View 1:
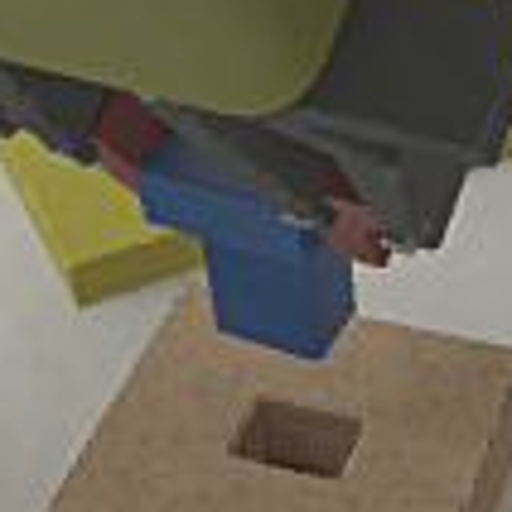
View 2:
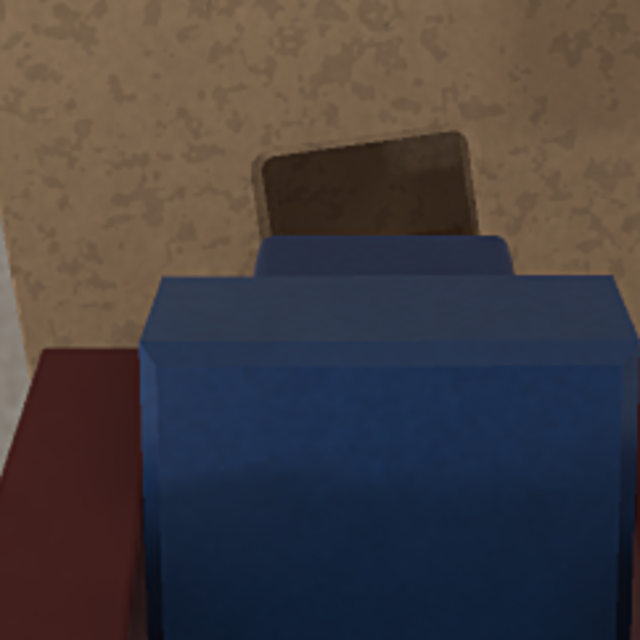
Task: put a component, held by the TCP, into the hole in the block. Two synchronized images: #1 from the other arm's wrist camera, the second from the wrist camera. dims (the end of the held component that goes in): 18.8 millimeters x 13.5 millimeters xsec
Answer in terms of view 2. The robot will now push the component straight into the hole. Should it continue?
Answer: No. Turn the component 8° anticlockwise, as seen from its back end. Then slide it straight in.
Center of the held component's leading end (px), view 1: (286, 318)
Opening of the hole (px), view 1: (298, 434)
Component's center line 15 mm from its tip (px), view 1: (276, 248)
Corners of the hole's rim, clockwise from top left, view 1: (260, 394), (366, 417), (338, 477), (229, 452)
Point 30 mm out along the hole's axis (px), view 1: (285, 304)
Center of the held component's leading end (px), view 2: (383, 321)
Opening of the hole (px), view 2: (373, 218)
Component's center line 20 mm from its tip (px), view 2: (386, 436)
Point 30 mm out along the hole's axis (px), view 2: (384, 335)
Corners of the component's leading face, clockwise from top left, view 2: (257, 235), (509, 234), (506, 404), (260, 405)
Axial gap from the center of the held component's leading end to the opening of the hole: 27.0 mm
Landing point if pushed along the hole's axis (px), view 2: (374, 218)
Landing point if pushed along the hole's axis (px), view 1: (298, 434)
